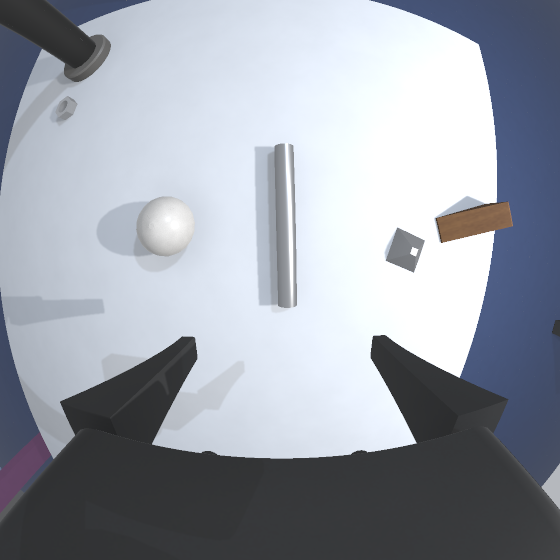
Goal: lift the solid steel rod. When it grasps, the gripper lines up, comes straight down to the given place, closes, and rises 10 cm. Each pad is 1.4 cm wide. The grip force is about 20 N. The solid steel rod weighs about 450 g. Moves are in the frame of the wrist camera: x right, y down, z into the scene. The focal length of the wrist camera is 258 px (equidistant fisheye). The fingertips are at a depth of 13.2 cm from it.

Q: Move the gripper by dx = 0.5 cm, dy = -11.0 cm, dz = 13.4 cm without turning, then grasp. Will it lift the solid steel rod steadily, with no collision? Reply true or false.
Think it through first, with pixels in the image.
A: Open fingertips: [241, 211] and [331, 210]
Their height above the table: 0.9 cm
Way in: clear.
The fingers overlap it by 1.2 cm from their tips.
Width at the pads: 2.0 cm
Once gripped, the pads press on it head-on.
Weight: about 450 g
Center of mass: [285, 225], 1.6 cm horizontally from the middle of where it's gripped
The pads can hold that.
Answer: true
